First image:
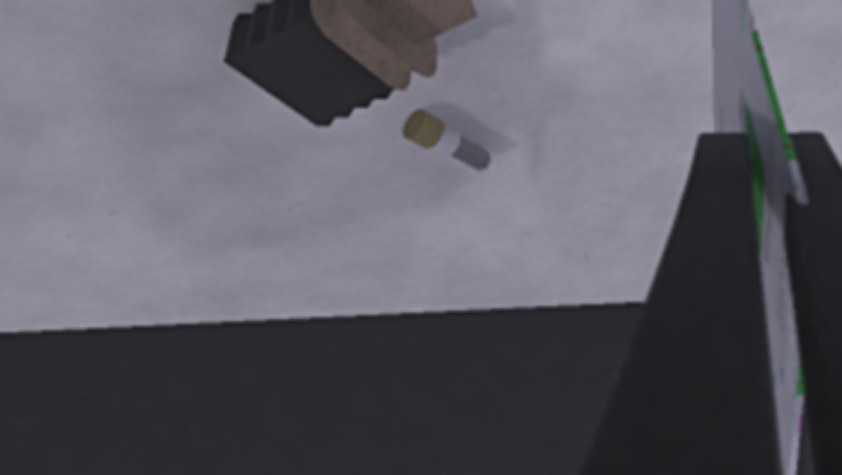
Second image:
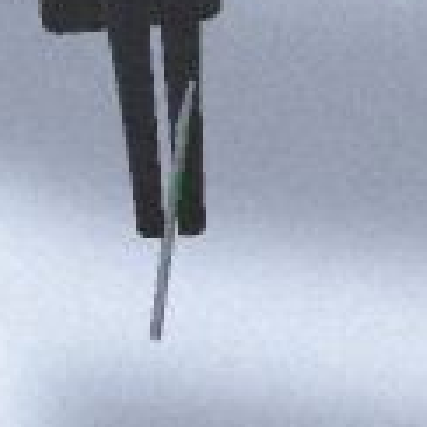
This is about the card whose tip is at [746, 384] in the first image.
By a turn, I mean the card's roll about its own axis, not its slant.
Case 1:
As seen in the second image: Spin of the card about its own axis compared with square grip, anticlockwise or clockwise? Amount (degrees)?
Clockwise, 10.5°
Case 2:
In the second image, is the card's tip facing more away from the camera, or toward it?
Toward
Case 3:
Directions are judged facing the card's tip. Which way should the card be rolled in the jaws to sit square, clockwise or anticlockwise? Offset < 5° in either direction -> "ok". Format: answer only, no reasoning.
Anticlockwise
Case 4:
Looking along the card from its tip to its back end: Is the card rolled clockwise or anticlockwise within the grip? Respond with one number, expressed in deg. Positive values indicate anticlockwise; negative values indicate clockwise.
-10.5
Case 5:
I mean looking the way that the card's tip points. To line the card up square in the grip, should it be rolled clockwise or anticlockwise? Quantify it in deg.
Clockwise, 10.5°
